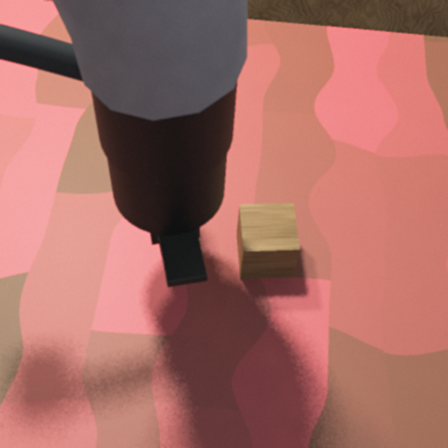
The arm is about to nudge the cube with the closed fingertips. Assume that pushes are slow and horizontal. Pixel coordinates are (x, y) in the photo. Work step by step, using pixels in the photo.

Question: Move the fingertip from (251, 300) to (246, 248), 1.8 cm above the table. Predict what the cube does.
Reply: Center of mass: (266, 241)
Looking along the push, its line passes 1.3 cm left of the center of mass.
Pushing on the left turns it clockwise.
Answer: It slides, and turns clockwise by about 30° (seen from above).
